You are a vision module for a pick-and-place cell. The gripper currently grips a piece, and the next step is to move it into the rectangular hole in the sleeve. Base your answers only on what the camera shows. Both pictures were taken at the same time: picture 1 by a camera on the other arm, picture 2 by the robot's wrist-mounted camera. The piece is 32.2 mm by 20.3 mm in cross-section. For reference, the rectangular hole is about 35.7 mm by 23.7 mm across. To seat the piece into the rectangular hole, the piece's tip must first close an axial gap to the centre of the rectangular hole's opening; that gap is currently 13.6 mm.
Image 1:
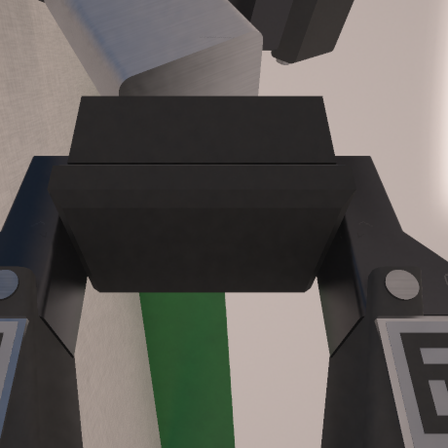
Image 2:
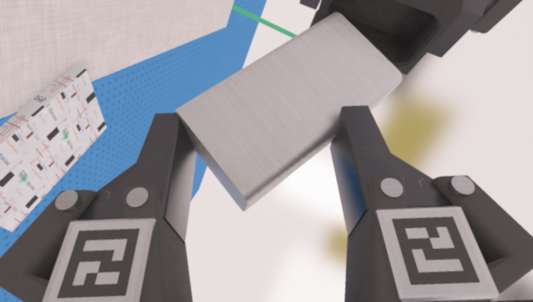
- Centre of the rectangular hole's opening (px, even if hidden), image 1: (202, 153)
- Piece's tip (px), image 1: (195, 94)
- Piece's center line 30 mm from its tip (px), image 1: (138, 20)
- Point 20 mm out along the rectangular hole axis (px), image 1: (202, 86)
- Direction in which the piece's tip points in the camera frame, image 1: [0.47, 0.74, -0.47]
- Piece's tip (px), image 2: (356, 61)
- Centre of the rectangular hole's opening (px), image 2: (373, 28)
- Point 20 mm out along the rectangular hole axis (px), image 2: (358, 70)
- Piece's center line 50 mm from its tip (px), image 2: (242, 141)
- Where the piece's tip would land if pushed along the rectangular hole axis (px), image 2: (365, 34)
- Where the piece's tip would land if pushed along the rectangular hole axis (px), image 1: (194, 141)

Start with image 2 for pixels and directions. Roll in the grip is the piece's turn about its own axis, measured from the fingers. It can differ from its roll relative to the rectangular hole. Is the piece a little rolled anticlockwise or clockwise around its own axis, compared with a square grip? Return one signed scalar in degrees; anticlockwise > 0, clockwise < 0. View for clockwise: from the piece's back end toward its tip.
-12.1

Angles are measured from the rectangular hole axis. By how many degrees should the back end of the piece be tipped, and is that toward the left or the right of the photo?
27.7°, toward the right.

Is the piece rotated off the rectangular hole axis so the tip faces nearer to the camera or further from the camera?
Further

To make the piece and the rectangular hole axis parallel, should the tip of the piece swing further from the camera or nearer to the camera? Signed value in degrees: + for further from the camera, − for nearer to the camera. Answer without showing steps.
-4.5

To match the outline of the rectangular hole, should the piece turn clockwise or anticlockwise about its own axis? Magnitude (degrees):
Anticlockwise, 2.3°

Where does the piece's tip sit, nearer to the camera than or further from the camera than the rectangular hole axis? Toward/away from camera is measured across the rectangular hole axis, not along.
Further

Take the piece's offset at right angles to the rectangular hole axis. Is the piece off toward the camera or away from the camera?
away from the camera

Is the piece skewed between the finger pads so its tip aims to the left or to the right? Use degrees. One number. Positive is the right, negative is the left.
52.2
